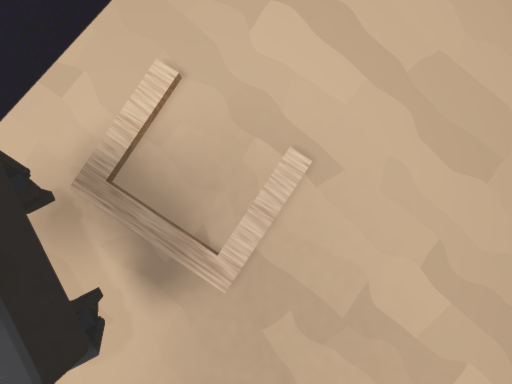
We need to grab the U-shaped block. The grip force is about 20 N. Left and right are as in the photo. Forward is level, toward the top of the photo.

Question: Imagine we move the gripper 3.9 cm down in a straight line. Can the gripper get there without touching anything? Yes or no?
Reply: Yes
